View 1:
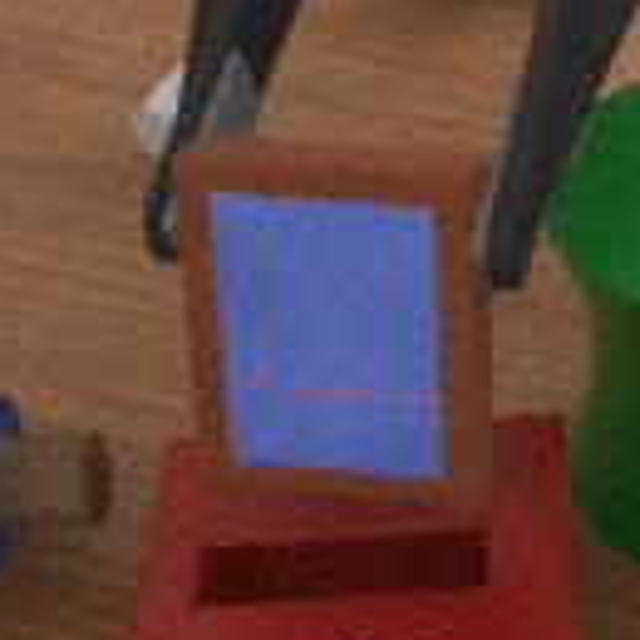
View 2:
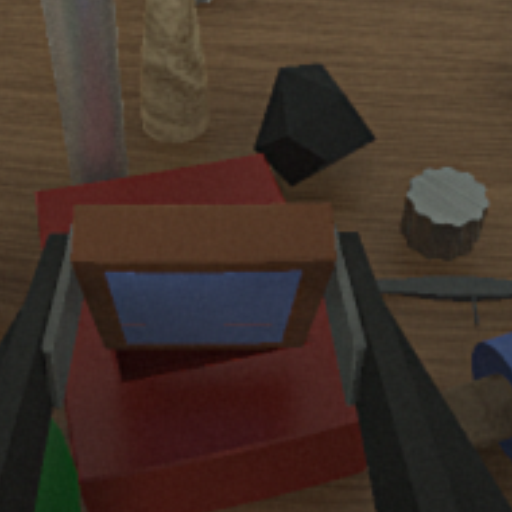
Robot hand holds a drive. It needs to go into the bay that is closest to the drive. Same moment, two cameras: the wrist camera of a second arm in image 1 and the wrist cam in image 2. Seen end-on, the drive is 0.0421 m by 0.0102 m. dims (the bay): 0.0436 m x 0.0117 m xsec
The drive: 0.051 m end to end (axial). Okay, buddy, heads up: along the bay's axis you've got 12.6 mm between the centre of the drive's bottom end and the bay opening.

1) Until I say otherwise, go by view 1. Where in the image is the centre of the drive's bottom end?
x=349, y=481

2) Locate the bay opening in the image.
x=343, y=561

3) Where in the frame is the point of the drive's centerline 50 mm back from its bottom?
x=330, y=162

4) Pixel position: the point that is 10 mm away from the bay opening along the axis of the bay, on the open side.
x=333, y=518

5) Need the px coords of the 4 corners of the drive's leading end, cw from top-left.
x=231, y=454, x=489, y=480, x=474, y=510, x=207, y=483

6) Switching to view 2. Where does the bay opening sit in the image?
x=209, y=340

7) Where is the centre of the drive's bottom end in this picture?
x=203, y=327

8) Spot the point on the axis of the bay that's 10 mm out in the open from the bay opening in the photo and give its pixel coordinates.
x=209, y=315

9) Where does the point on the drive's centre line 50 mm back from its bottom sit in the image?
x=203, y=235

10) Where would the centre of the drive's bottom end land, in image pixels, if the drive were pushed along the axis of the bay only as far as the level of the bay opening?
x=204, y=359

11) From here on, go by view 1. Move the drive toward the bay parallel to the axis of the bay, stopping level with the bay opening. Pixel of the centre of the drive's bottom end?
x=360, y=536

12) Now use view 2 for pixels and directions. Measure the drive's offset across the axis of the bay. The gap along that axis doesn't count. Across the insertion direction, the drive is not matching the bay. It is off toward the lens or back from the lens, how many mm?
Toward the lens, 5 mm.

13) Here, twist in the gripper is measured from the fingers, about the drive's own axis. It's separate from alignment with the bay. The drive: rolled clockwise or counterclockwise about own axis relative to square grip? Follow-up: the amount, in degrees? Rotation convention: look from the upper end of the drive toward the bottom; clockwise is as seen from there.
0 degrees

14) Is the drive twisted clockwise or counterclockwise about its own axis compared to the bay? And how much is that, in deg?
clockwise, 14 degrees

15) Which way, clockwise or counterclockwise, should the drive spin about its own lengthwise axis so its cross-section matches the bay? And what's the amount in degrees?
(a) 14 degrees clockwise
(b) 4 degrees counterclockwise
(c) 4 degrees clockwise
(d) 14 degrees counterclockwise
d

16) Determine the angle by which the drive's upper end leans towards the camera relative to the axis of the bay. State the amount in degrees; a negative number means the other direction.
18

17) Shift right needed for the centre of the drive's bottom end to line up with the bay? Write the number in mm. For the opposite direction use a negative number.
1

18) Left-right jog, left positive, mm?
-1 mm

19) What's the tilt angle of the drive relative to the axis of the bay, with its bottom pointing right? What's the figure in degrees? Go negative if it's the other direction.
0

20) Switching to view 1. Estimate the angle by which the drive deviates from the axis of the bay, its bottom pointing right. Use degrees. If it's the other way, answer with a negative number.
-7

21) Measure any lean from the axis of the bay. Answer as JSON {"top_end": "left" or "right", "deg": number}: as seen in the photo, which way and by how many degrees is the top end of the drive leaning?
{"top_end": "right", "deg": 7}
